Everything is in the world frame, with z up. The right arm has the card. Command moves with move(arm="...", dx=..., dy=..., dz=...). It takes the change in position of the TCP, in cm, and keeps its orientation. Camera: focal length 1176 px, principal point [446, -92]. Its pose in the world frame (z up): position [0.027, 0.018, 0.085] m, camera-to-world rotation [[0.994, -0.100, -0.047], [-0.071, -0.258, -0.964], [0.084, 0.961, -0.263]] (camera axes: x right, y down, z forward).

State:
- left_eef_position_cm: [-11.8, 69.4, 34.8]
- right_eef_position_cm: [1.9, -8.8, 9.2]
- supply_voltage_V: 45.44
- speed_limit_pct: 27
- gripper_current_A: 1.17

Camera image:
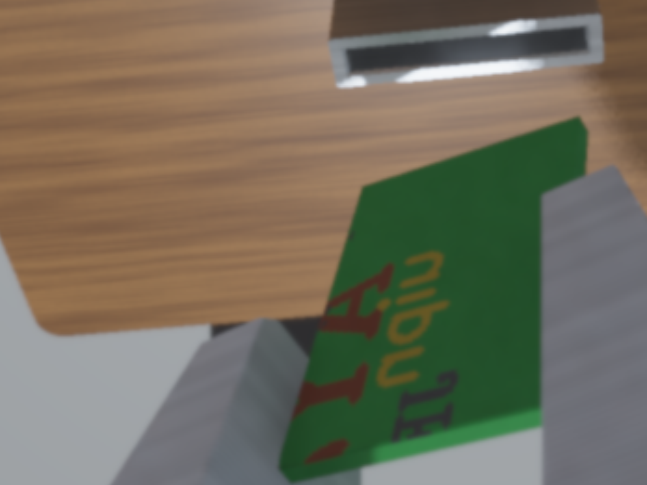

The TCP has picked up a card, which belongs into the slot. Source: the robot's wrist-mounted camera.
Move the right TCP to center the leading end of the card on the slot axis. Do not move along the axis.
move(arm="right", dx=0.0, dy=0.3, dz=-0.3)

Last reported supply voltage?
45.44 V

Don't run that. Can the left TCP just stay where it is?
move(arm="left", dx=0.0, dy=0.0, dz=0.0)
